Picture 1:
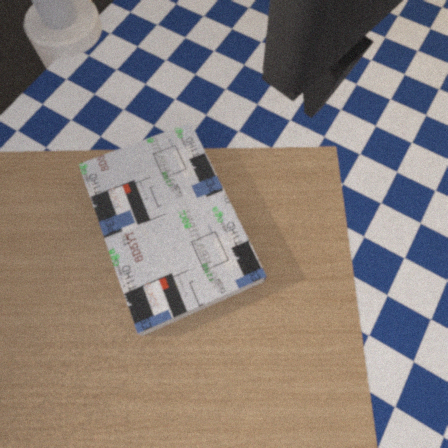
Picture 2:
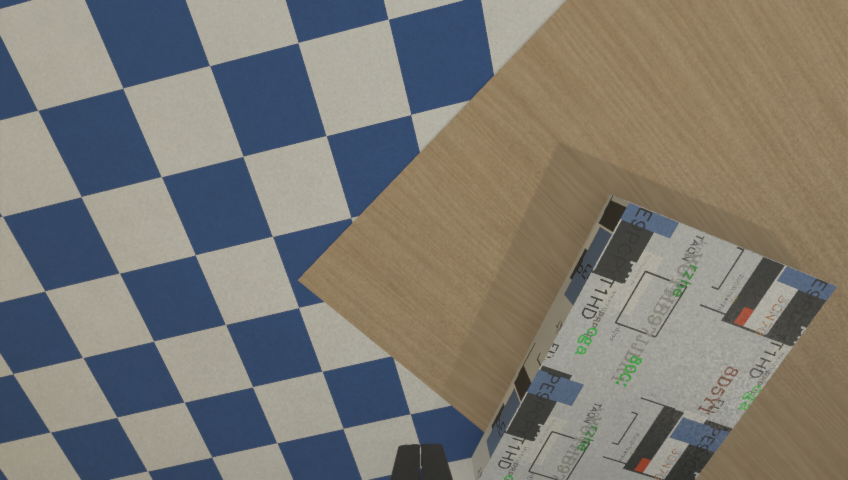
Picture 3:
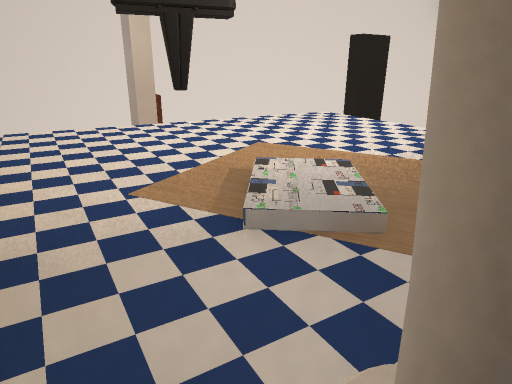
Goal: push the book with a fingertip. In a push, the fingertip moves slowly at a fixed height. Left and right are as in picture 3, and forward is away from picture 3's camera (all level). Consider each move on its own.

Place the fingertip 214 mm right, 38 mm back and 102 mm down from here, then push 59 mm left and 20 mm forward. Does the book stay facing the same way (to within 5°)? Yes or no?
Yes

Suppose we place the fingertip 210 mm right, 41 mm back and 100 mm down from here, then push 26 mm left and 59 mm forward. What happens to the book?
It slides, and turns counterclockwise by about 15° (seen from above).

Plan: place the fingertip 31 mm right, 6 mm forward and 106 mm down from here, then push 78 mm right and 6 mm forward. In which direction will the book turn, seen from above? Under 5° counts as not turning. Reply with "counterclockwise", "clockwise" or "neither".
clockwise

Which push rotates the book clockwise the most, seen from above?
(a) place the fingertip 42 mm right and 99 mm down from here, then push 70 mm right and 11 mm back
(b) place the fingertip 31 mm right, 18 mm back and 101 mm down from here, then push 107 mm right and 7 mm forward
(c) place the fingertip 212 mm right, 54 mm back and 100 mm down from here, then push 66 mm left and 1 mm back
(c)

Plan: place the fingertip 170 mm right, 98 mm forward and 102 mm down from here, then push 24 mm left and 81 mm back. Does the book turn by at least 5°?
No.

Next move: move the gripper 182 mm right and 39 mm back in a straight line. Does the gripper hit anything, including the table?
No.

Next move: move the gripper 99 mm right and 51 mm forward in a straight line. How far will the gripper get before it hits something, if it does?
All the way

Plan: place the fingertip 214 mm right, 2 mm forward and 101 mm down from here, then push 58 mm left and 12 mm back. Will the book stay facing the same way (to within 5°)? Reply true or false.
true

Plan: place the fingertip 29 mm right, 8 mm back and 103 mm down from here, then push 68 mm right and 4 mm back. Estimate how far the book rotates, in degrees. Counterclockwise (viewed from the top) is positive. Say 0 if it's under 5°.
0
